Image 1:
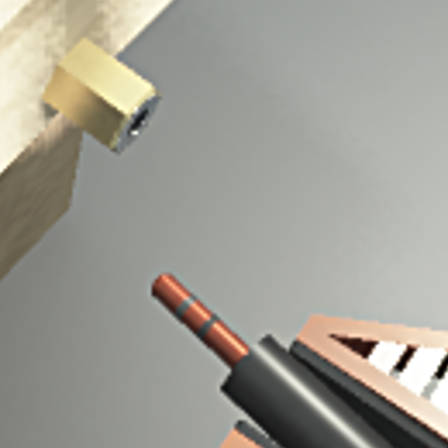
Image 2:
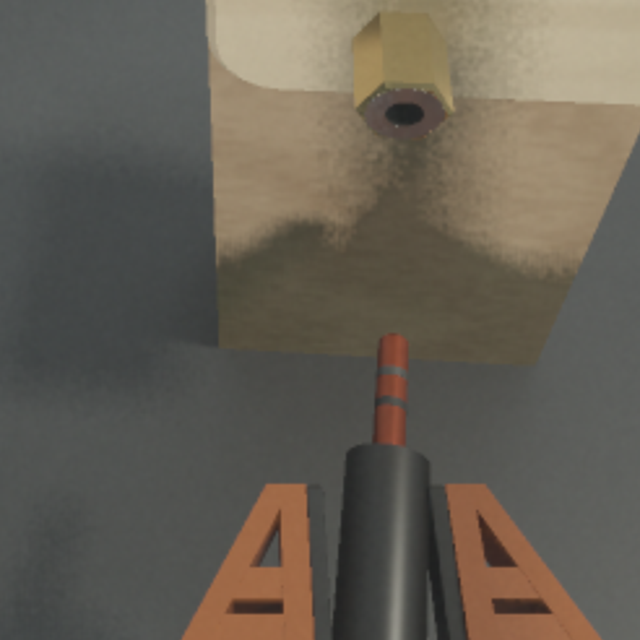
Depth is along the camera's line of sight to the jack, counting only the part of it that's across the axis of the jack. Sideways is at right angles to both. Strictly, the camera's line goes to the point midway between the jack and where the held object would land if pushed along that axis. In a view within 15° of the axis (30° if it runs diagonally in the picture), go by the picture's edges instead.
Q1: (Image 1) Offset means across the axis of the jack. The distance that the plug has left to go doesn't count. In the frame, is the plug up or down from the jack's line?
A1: It's down from the line in the frame.
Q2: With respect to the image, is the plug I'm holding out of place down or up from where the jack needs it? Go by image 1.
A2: down
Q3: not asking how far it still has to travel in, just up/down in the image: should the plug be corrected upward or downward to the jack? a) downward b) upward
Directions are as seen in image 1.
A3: b
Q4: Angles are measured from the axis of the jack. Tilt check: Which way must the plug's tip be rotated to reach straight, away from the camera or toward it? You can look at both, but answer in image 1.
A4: The tip must be rotated 3° toward the camera.
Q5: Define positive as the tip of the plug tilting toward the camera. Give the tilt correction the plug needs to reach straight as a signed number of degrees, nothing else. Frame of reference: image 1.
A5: 3
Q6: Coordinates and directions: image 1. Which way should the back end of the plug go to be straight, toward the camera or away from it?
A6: Away from the camera, by 3°.
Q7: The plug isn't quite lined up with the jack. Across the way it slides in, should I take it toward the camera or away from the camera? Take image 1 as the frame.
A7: toward
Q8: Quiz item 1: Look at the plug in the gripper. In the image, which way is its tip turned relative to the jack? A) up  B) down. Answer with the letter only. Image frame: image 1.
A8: A
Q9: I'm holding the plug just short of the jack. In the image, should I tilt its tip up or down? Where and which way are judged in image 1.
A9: Down
